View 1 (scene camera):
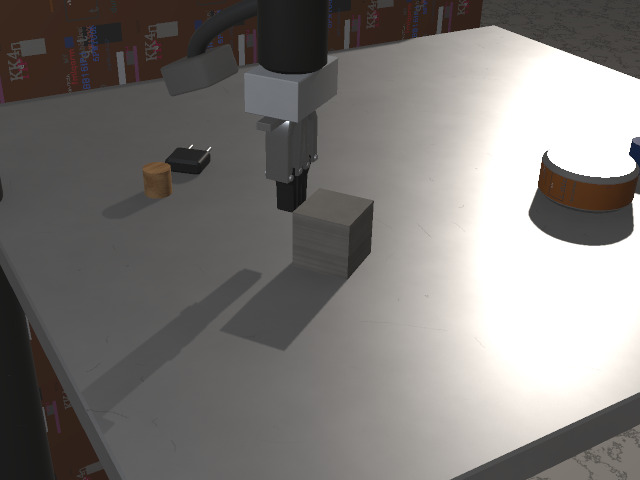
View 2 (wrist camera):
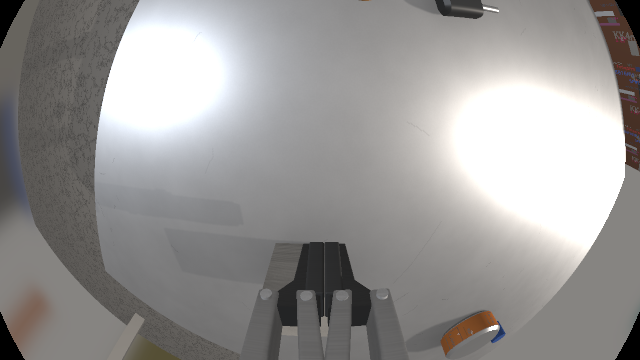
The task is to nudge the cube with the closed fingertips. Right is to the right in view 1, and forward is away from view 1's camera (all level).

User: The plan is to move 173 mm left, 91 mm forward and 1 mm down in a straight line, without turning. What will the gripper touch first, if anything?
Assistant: Nothing
